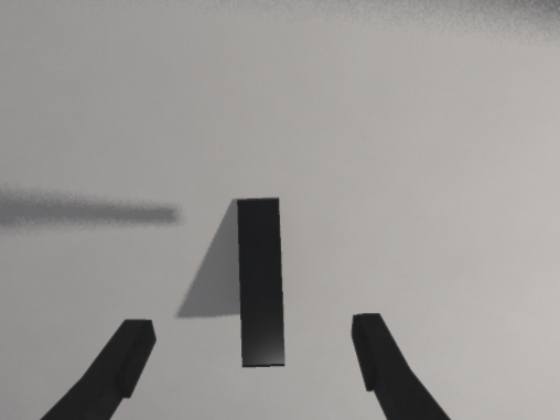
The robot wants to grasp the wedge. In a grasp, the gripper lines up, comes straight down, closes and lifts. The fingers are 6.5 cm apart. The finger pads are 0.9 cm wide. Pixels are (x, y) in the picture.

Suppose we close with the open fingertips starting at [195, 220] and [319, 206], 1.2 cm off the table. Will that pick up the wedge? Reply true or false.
false
